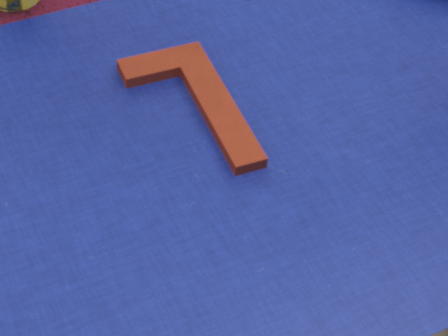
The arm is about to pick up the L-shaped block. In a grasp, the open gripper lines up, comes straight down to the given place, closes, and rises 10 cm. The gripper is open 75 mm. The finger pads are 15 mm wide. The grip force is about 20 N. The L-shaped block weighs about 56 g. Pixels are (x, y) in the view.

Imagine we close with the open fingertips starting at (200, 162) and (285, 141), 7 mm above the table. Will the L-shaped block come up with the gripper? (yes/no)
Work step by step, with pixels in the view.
Way in: clear.
The fingers overlap it by 4 mm from their tips.
Width at the pads: 27 mm
Once gripped, the pads press on it head-on.
Weight: about 56 g
Center of mass: (198, 95), 77 mm horizontally from the middle of where it's gripped
The pads can hold that.
Answer: yes
